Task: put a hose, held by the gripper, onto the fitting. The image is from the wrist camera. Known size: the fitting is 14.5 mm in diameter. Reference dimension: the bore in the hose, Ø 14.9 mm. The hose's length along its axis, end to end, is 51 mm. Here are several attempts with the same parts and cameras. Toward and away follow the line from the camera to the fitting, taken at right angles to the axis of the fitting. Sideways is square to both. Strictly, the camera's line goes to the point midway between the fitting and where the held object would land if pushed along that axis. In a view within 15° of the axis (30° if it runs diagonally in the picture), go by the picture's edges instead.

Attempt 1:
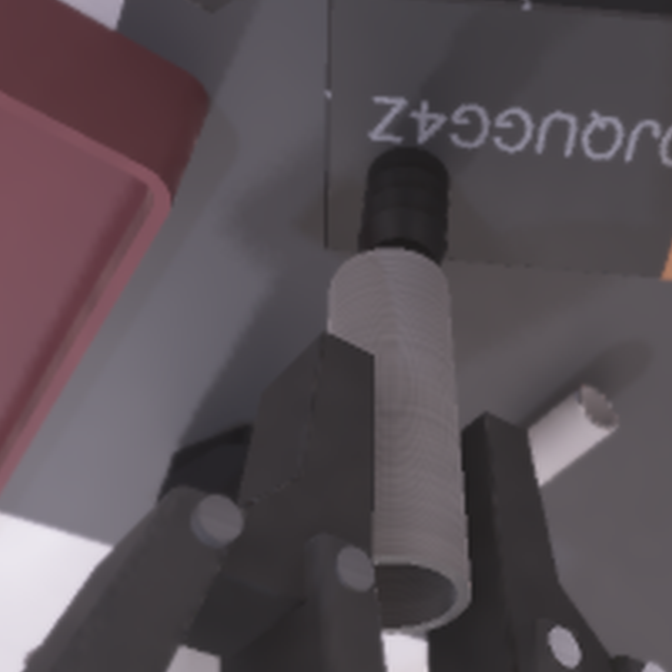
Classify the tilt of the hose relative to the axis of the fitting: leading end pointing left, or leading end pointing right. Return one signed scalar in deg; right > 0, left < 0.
-4

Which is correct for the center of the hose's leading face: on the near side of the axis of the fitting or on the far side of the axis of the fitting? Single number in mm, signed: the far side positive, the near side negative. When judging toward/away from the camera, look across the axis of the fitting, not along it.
1.6

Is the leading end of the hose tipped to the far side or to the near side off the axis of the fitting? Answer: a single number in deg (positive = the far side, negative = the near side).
-2

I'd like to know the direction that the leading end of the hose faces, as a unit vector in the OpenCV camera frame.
[-0.01, -0.70, 0.71]

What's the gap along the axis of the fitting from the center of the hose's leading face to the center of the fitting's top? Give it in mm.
4.4 mm

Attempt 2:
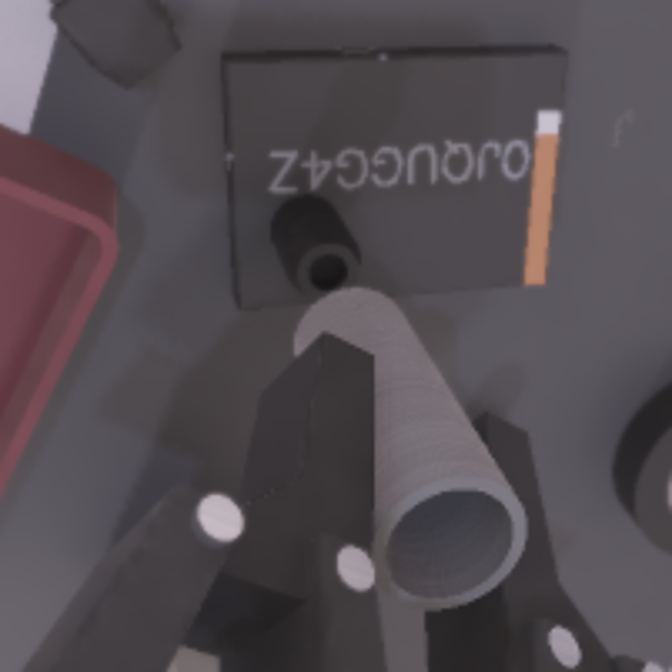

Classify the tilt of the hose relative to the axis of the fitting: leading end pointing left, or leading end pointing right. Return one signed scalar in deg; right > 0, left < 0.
0

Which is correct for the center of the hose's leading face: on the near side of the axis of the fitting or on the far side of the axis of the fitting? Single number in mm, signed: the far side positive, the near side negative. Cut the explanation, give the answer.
0.2

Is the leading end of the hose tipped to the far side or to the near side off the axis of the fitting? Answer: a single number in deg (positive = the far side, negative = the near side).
0

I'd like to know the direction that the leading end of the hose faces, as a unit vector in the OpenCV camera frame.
[-0.26, -0.42, 0.87]

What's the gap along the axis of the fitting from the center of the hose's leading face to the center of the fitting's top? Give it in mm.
25.6 mm

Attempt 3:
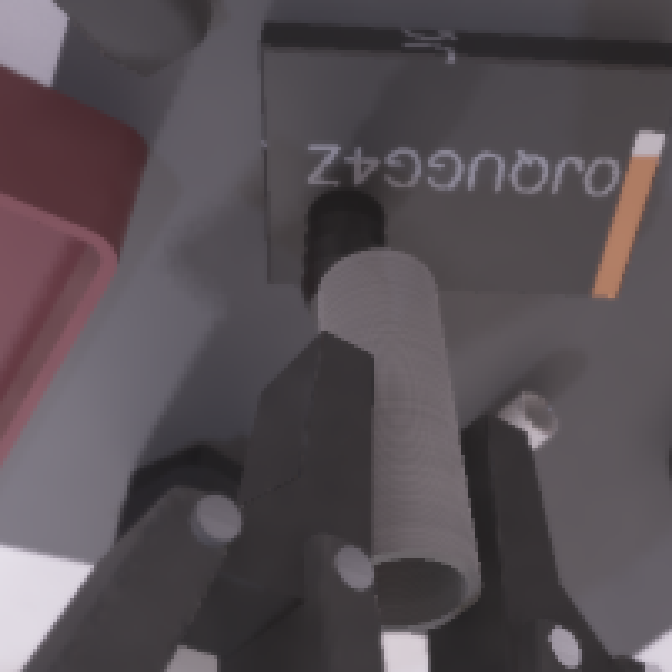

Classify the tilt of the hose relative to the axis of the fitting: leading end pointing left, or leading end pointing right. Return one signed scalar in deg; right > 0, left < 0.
-3

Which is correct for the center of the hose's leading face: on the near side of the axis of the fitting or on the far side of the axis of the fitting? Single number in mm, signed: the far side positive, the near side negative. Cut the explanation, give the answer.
-8.7

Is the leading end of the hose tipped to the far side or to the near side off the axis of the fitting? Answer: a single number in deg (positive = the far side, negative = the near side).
1

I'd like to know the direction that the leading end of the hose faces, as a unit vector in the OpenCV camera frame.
[-0.08, -0.69, 0.72]

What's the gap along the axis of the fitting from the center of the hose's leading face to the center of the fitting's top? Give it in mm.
4.9 mm

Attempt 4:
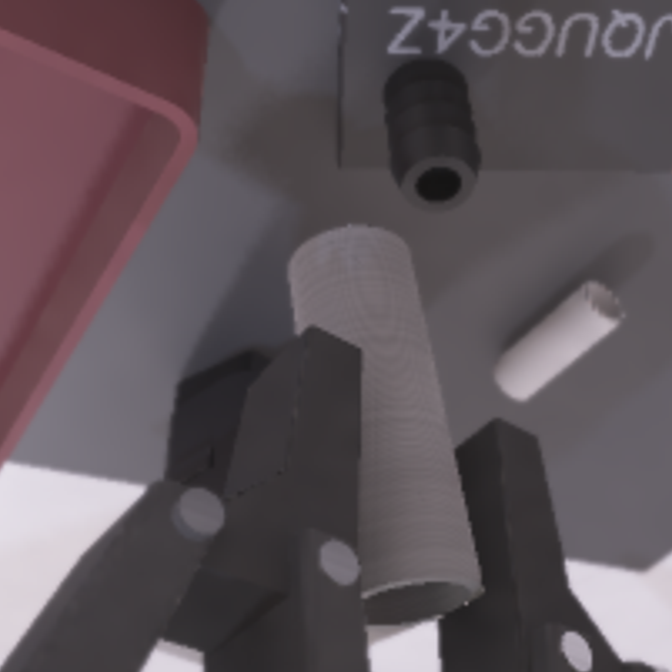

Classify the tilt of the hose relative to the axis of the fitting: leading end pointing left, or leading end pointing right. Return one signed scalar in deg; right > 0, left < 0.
-5

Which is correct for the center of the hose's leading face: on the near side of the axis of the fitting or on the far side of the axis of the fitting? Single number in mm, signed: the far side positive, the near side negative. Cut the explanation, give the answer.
3.6

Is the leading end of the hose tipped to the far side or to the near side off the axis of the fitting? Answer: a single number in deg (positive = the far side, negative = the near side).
-8

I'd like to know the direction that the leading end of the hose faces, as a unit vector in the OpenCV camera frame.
[-0.17, -0.82, 0.55]

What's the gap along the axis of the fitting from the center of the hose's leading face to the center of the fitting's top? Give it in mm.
11.5 mm

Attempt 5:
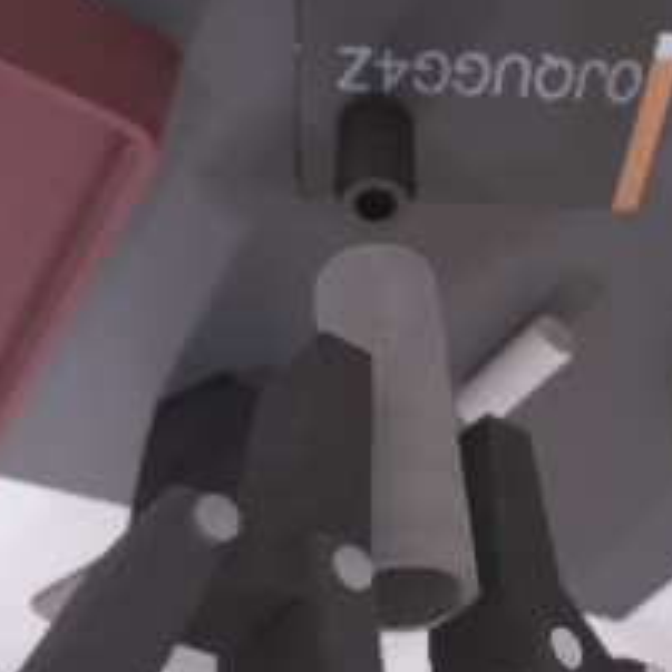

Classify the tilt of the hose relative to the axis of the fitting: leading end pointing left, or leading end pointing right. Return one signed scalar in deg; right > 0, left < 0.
-3

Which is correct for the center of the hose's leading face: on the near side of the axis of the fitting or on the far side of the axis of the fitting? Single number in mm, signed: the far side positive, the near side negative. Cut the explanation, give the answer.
-0.1

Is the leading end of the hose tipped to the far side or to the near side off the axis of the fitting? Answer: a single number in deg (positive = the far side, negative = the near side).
-2

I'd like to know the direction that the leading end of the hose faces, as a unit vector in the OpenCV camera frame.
[-0.07, -0.72, 0.69]

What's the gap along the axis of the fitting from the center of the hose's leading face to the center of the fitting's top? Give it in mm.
20.2 mm

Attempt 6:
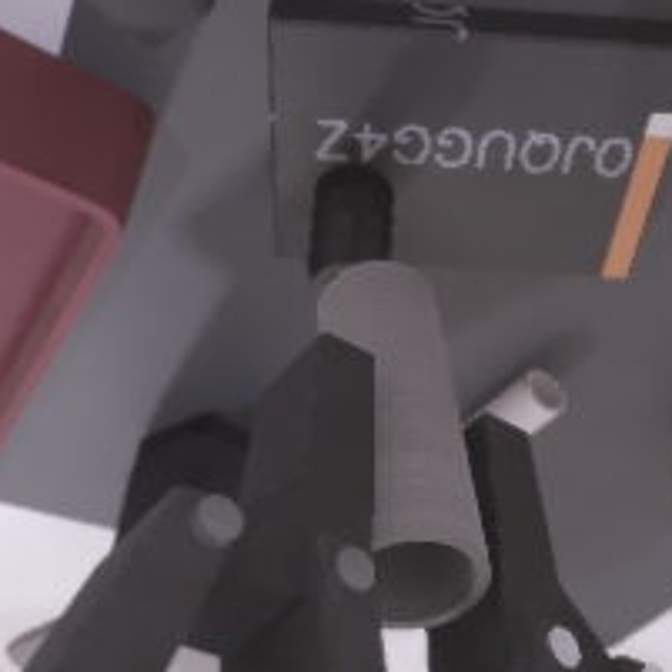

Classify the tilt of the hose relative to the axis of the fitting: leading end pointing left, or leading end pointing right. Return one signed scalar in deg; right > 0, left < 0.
-6

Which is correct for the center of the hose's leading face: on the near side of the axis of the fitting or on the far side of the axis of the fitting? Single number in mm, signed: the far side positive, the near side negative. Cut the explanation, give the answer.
-3.2

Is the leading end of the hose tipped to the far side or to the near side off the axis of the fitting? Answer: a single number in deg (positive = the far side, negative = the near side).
9

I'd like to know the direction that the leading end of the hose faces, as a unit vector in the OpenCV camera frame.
[-0.10, -0.61, 0.79]

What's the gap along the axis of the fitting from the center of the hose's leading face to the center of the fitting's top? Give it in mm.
7.0 mm

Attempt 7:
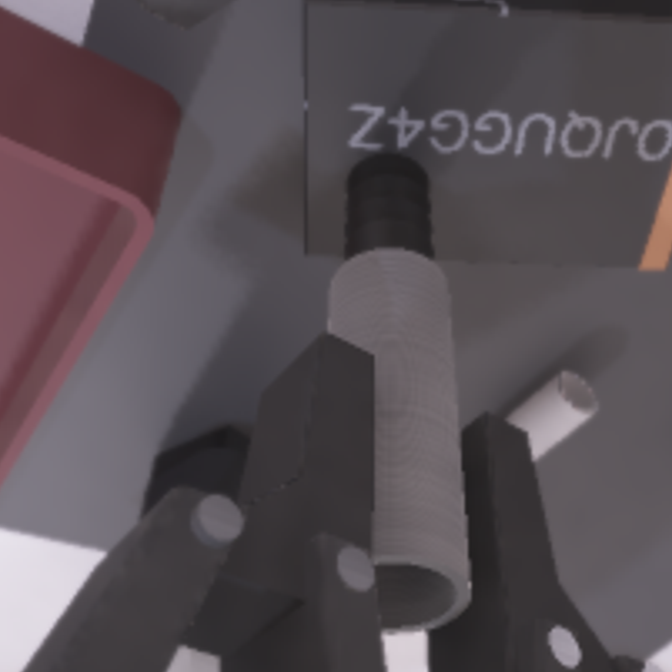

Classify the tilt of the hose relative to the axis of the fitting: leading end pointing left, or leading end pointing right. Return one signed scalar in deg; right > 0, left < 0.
0

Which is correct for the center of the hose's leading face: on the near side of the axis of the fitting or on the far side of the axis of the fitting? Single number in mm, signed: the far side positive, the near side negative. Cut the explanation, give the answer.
0.0

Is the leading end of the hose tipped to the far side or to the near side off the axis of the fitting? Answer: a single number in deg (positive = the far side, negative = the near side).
0

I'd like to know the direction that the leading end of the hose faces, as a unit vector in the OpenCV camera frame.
[-0.01, -0.70, 0.71]

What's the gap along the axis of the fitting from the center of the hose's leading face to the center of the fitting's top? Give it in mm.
3.2 mm

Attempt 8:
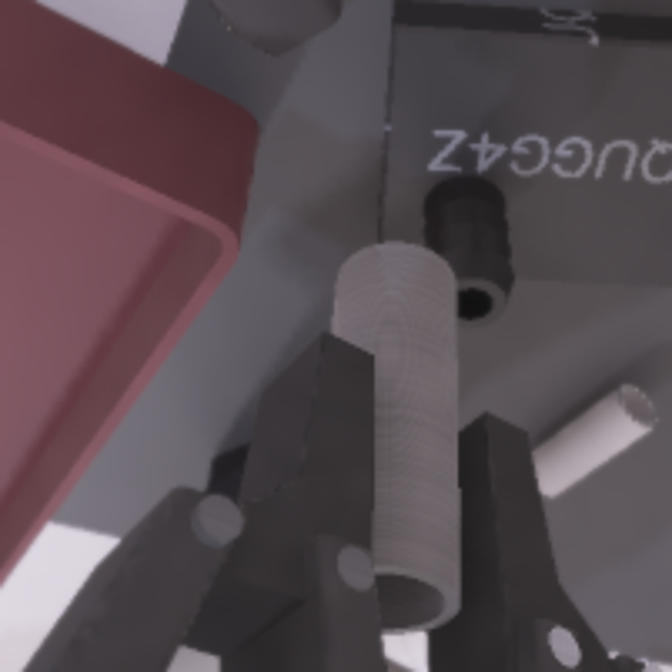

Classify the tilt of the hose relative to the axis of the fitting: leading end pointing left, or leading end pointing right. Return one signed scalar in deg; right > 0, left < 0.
1

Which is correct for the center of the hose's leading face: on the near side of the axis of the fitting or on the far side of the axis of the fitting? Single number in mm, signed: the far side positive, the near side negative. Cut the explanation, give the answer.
-5.5

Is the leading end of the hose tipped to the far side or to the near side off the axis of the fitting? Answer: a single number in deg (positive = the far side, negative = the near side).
-2

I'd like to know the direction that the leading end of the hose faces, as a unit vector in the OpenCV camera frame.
[0.03, -0.74, 0.67]

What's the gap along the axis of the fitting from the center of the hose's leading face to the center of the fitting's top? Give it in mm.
0.5 mm
